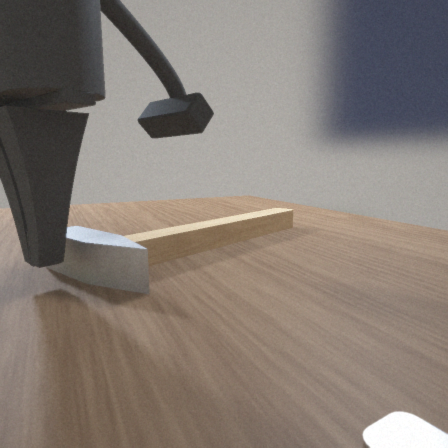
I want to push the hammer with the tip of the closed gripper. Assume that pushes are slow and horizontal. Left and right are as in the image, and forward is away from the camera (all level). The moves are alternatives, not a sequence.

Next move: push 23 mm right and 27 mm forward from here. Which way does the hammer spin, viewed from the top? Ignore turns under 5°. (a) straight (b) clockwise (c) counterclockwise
a

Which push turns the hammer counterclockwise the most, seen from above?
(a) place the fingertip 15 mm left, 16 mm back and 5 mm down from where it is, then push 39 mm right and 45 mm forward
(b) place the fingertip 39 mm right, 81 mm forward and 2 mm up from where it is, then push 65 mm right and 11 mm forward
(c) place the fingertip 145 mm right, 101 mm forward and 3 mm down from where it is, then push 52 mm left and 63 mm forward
(c)

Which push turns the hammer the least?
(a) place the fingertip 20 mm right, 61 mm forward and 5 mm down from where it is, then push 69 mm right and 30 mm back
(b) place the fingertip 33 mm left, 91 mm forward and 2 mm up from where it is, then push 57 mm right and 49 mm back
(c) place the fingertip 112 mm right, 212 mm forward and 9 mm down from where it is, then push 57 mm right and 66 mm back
(b)

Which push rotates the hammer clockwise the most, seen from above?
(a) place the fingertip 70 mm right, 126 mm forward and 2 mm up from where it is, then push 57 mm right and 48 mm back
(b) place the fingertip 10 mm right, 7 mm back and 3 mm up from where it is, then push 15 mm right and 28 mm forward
(a)
